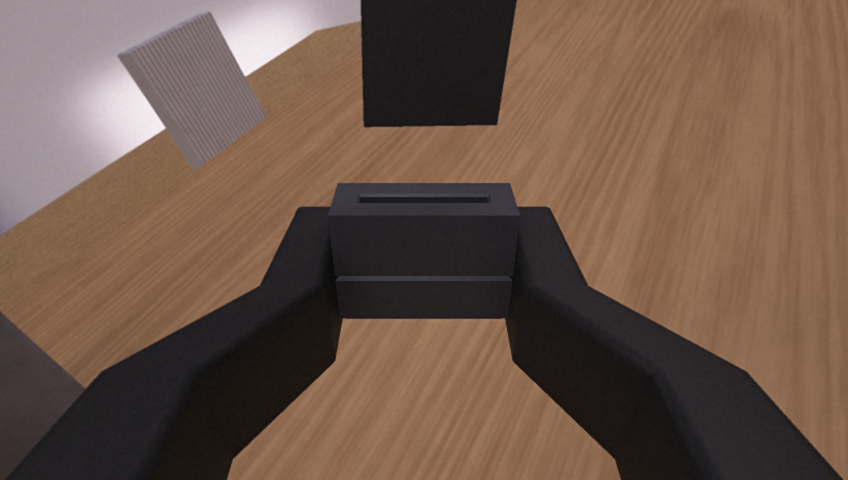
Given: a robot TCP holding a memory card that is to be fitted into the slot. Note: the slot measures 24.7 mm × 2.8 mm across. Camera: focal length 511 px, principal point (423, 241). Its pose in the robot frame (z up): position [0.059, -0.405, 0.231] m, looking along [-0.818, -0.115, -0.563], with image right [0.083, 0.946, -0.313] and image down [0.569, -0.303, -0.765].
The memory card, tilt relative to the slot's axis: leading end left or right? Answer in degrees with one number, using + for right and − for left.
-3
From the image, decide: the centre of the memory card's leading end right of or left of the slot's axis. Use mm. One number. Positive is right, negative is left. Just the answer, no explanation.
1.2
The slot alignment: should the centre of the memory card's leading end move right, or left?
left
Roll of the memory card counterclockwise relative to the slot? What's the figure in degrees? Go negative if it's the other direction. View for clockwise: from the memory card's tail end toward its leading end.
8
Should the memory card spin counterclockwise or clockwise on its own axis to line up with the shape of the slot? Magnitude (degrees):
clockwise, 8 degrees
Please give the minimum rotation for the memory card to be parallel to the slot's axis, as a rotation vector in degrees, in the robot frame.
[3, -6, 2]
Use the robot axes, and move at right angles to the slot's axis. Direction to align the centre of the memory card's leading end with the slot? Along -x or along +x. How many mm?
+x, 1.5 mm
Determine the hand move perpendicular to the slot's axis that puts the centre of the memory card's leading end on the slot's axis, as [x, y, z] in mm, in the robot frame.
[1.5, -1.3, 0.5]
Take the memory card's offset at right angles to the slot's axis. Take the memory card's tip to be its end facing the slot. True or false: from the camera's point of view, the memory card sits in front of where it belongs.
False
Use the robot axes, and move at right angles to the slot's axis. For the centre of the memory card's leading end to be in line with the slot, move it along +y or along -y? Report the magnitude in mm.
-y, 1.3 mm
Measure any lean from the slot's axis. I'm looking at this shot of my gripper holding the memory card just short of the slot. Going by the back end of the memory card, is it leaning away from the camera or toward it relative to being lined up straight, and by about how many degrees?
Toward the camera, 6°
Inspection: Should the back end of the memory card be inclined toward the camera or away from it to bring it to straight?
The back end should be inclined 6° away from the camera.
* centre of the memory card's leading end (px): (430, 124)
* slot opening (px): (423, 198)
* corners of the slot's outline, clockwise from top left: (360, 194), (487, 194), (488, 201), (358, 201)
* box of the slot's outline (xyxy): [358, 194, 488, 201]
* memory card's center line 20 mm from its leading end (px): (438, 5)
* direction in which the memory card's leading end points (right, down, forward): [-0.05, 0.77, 0.63]
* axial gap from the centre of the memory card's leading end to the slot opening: 14.2 mm
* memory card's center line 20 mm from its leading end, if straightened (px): (431, 2)
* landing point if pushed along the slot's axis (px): (430, 194)
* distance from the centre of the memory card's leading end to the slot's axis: 2.0 mm
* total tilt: 7 degrees
